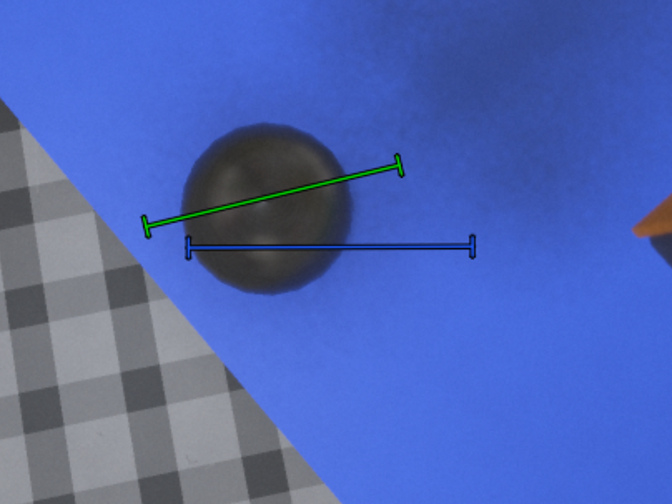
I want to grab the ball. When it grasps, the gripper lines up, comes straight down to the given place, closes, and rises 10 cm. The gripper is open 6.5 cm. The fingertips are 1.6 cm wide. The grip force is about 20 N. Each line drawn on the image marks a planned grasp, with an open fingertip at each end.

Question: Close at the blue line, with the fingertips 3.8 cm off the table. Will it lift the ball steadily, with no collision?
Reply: No
